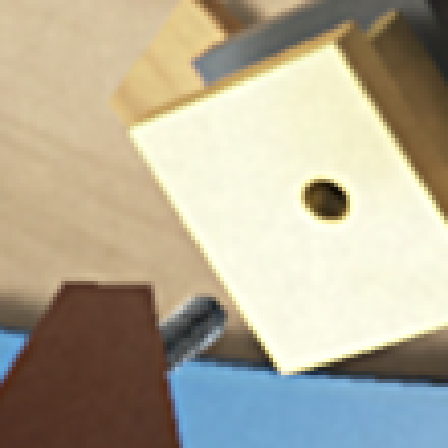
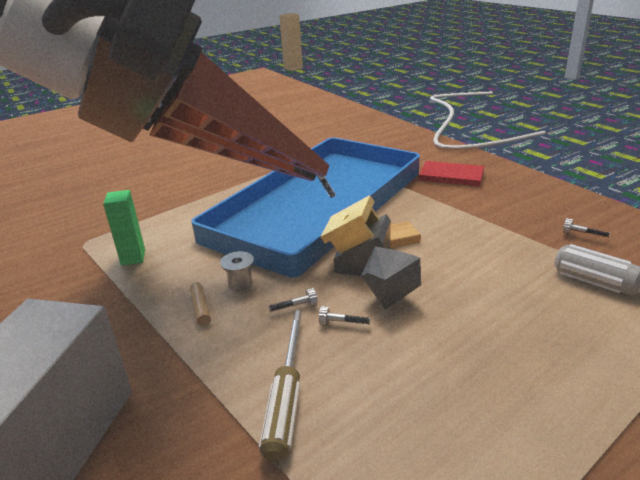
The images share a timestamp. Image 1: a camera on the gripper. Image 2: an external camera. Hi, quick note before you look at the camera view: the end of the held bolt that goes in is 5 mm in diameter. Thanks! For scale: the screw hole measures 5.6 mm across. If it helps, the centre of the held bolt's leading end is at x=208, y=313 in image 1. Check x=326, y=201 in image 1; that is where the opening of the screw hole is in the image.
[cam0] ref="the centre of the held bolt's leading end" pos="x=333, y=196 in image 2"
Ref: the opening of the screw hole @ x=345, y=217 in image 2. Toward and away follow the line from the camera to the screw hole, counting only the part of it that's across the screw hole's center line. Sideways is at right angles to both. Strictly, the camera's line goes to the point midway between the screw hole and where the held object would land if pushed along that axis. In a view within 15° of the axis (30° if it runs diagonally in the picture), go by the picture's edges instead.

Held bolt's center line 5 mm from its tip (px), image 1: x=186, y=331
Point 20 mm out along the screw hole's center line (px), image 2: x=329, y=195
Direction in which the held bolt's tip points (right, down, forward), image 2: [0.51, 0.76, 0.40]
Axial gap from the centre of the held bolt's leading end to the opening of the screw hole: 15.7 mm
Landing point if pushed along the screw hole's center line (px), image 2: x=345, y=212
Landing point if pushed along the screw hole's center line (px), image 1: x=272, y=246
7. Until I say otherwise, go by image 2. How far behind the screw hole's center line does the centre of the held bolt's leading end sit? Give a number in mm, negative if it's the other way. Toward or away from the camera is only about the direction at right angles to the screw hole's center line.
10.1
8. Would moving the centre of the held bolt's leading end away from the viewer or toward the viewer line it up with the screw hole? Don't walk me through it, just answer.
Toward
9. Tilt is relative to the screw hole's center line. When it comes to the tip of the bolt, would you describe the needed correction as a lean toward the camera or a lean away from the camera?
Toward
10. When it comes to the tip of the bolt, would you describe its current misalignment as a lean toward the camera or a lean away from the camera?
Away
